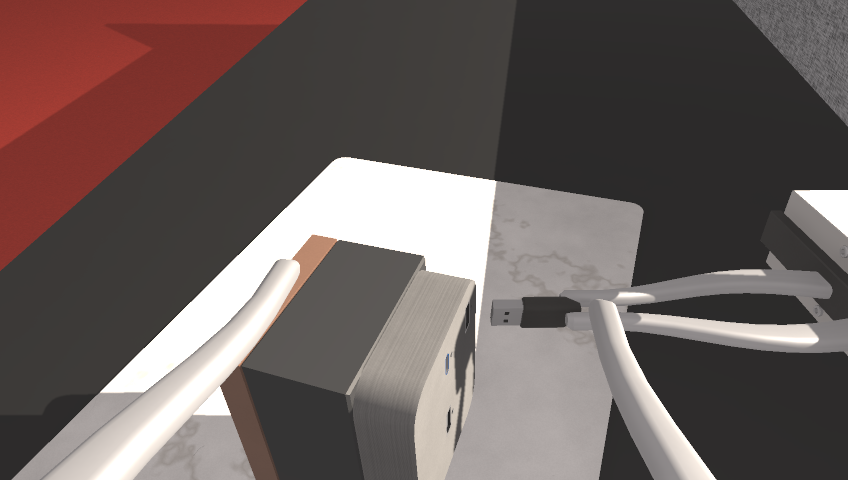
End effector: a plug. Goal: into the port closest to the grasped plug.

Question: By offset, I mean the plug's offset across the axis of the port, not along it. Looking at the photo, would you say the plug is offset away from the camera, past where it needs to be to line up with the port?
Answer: Yes

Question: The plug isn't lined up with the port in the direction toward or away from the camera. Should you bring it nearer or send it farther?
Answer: Nearer

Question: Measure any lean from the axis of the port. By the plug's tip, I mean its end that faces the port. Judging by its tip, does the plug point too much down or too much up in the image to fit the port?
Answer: down

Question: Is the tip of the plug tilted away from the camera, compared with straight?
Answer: No

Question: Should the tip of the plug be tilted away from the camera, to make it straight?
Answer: Yes

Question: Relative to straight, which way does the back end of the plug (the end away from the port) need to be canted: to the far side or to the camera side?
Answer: Camera side

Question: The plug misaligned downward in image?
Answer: No

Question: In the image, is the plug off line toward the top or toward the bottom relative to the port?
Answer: Toward the top
